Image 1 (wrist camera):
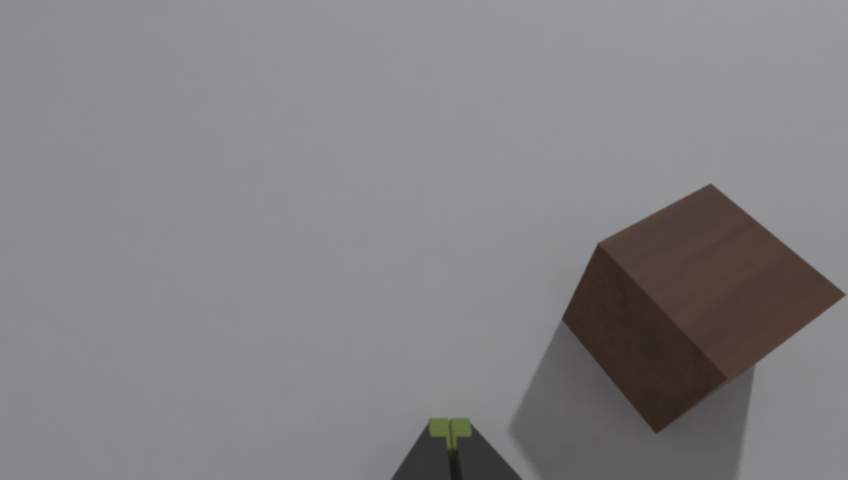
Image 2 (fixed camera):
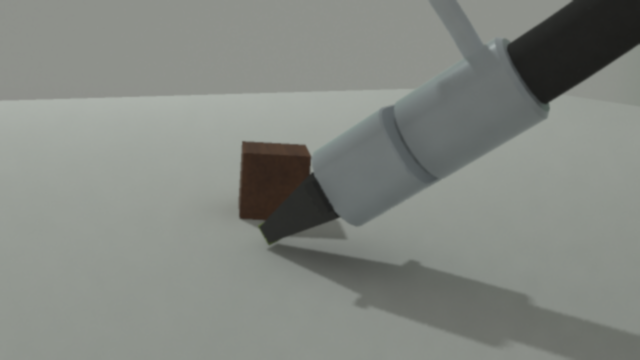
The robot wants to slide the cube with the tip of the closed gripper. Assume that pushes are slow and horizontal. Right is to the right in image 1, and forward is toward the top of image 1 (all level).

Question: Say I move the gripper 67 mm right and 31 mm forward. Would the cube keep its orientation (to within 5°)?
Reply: Yes
